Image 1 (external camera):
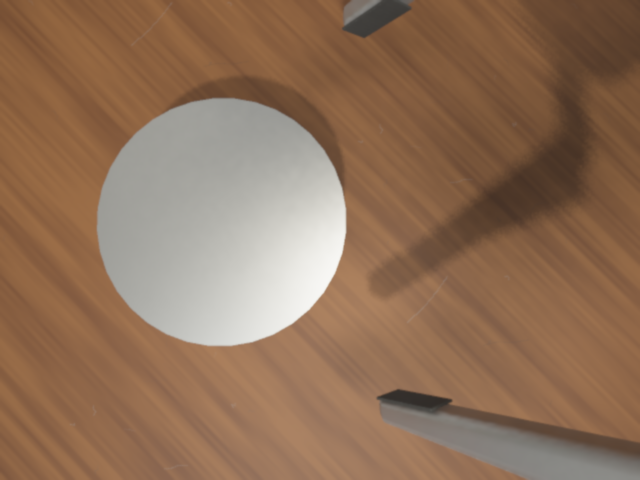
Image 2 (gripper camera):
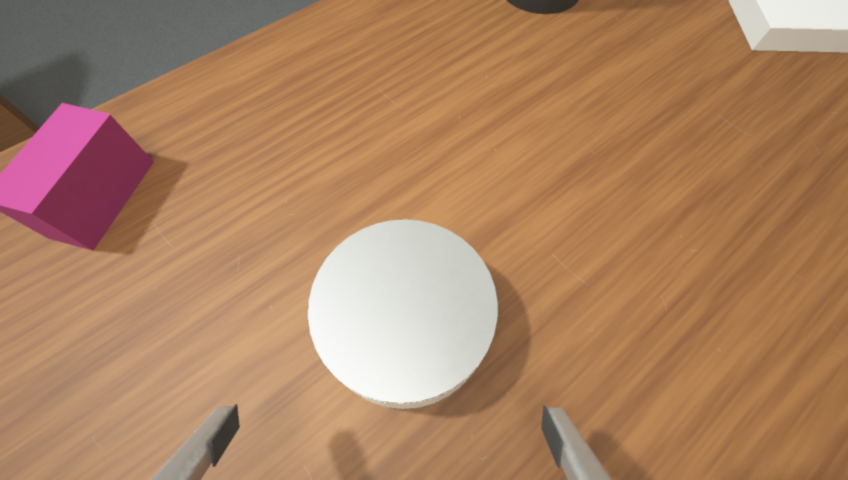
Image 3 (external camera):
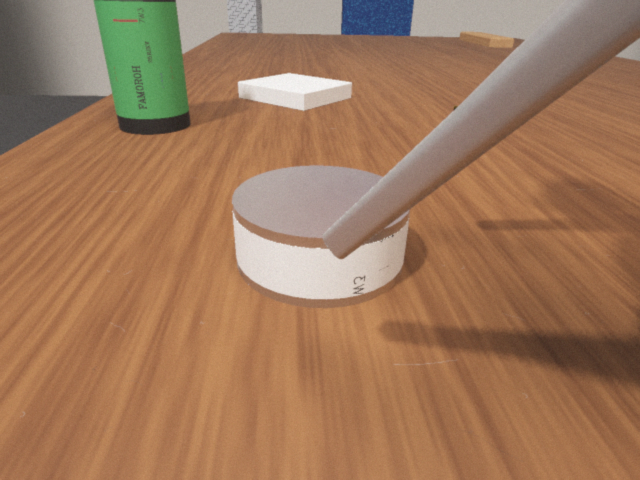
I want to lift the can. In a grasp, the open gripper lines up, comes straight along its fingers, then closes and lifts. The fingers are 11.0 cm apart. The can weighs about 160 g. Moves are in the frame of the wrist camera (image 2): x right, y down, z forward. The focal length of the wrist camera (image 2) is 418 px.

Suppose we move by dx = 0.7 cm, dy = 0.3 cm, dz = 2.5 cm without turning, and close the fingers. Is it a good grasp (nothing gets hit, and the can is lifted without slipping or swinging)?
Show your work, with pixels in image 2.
Open fingertips: [281, 397] and [541, 398]
Their height above the table: 2.9 cm
Way in: clear.
The fingers overlap it by 0.6 cm from their tips.
They only catch its edge, so the first finger pushes it aside.
Answer: No.

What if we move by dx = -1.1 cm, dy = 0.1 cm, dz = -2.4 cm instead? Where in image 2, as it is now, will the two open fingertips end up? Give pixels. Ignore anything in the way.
[167, 452] and [528, 454]

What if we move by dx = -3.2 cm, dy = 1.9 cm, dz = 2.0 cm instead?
[182, 440] and [450, 441]

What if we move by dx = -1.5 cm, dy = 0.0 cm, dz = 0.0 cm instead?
[198, 415] and [501, 416]

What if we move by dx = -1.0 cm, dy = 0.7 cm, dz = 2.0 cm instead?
[236, 413] and [504, 414]

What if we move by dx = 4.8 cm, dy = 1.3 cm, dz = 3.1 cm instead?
[381, 414] and [632, 415]

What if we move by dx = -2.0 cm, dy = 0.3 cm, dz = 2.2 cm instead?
[214, 401] and [479, 402]
